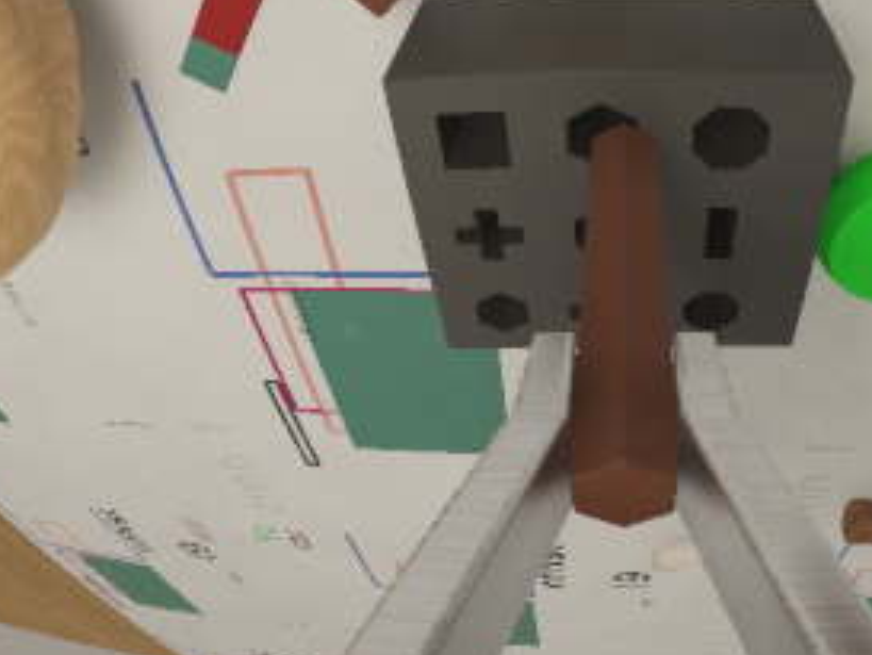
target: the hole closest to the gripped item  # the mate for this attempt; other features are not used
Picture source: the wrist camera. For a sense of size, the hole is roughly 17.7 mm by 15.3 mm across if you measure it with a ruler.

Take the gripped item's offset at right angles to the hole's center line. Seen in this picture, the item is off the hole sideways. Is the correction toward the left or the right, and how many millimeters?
Toward the left, 5.2 mm
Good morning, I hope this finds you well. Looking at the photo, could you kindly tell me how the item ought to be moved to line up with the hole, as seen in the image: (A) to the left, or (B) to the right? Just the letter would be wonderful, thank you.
A
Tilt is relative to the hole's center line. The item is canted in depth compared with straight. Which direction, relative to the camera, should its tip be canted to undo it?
Toward the camera
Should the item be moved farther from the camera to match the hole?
No
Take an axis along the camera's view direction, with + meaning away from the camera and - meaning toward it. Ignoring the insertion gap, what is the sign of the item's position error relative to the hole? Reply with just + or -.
+
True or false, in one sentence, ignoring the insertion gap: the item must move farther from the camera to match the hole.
False, it must not move farther from the camera.
